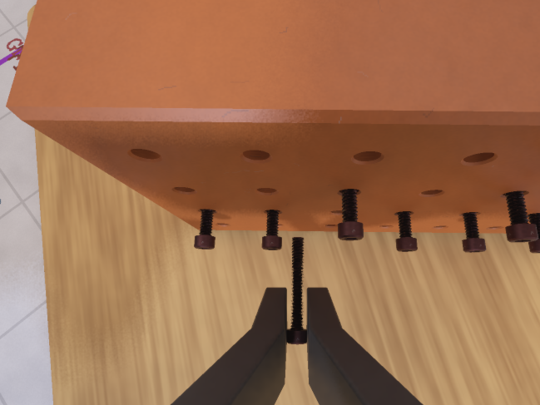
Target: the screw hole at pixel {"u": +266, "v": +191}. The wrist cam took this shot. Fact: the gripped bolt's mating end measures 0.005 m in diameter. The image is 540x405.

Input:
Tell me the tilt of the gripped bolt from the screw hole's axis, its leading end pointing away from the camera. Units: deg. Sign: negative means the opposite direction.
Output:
0
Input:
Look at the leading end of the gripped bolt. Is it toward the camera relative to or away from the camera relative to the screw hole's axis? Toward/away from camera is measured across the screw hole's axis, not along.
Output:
Away
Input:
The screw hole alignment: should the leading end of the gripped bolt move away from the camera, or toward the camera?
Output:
Toward
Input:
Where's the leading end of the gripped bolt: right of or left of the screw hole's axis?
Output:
Right
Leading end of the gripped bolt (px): (297, 237)
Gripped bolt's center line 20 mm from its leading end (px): (297, 290)
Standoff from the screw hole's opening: 9.9 mm
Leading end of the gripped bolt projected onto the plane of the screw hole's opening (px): (298, 213)
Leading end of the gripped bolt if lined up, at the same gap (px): (265, 222)
